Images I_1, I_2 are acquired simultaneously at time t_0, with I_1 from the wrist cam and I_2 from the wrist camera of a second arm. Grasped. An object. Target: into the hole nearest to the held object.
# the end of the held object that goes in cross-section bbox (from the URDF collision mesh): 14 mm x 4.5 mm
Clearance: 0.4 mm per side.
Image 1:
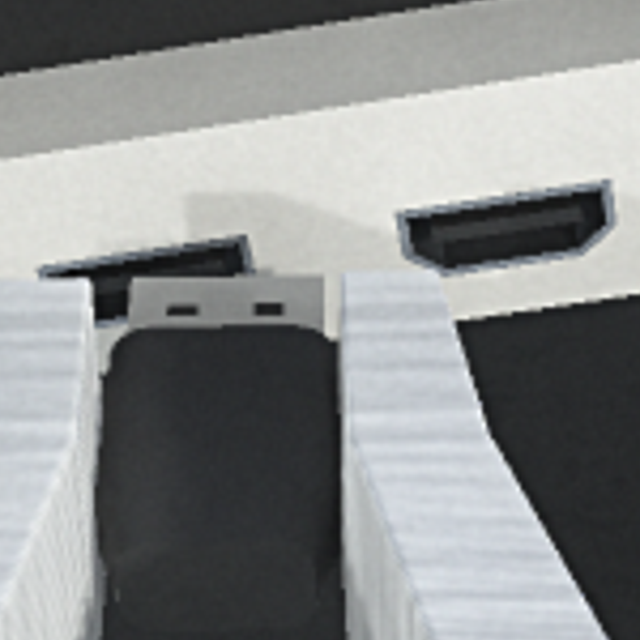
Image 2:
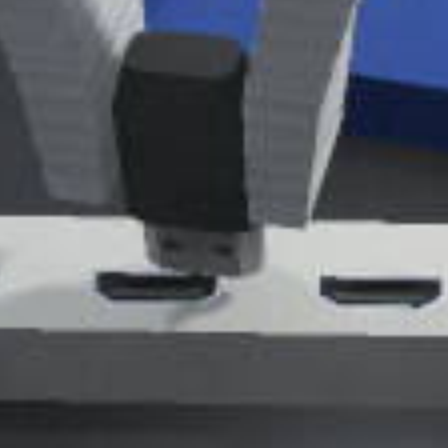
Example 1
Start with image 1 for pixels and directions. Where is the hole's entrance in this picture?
(150, 285)

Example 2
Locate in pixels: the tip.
(228, 298)

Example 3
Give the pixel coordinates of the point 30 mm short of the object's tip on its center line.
(215, 587)

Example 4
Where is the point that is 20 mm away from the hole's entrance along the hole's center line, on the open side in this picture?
(139, 461)

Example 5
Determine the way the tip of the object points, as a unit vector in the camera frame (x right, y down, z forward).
[0.00, -0.60, 0.80]

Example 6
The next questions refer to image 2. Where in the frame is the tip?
(205, 263)

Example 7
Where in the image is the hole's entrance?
(155, 288)

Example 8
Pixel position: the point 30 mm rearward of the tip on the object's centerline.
(182, 53)

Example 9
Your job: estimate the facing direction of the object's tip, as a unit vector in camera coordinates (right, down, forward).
[-0.01, 0.66, 0.75]

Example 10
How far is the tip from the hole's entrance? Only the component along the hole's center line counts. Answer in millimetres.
3.7 mm

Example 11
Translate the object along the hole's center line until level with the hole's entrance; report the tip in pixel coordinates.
(207, 286)

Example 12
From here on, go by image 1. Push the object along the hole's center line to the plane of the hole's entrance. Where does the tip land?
(229, 268)

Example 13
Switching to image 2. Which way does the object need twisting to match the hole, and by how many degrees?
Counterclockwise, 9°

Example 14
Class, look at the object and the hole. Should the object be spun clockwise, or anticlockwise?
anticlockwise
